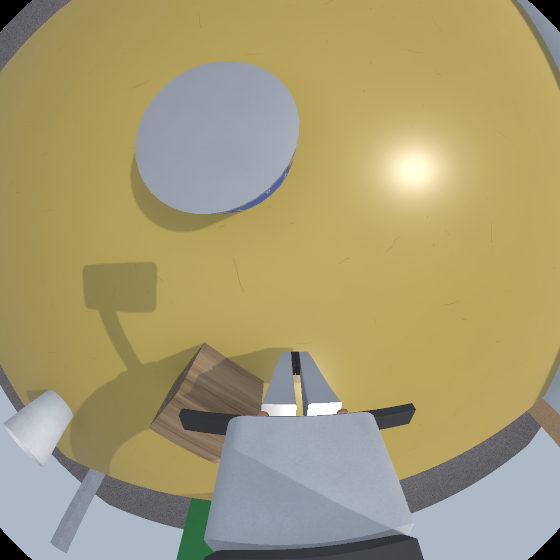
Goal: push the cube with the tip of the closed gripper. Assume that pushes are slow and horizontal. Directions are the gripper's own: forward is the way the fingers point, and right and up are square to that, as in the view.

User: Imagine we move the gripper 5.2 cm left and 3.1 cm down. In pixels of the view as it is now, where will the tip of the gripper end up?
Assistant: [223, 387]

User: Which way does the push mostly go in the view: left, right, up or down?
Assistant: left

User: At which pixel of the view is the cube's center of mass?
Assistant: [208, 405]

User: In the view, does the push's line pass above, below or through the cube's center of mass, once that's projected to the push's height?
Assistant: Through it

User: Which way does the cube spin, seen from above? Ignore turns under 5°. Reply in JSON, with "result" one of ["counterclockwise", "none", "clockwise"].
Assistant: {"result": "none"}

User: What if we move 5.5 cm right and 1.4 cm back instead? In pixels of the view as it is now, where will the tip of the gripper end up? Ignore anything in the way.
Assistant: [379, 363]

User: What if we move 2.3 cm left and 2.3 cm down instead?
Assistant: [261, 380]
